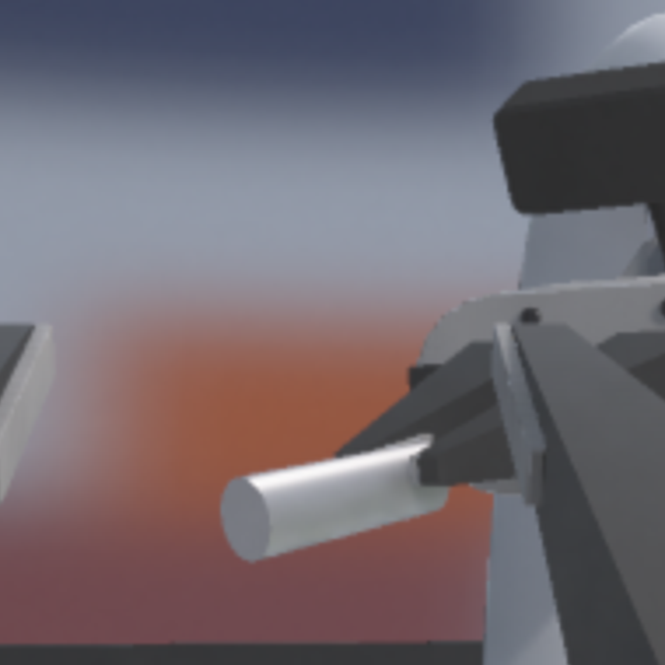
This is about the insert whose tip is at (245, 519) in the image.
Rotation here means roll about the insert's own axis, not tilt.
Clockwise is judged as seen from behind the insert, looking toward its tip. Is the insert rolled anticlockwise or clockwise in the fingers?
Clockwise

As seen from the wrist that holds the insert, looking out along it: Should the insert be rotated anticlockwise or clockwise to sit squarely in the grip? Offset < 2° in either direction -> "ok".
Anticlockwise

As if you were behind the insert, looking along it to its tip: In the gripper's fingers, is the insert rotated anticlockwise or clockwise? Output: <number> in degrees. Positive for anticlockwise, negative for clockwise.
-9.3

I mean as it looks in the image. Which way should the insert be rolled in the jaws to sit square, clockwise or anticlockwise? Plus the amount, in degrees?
9.3° clockwise
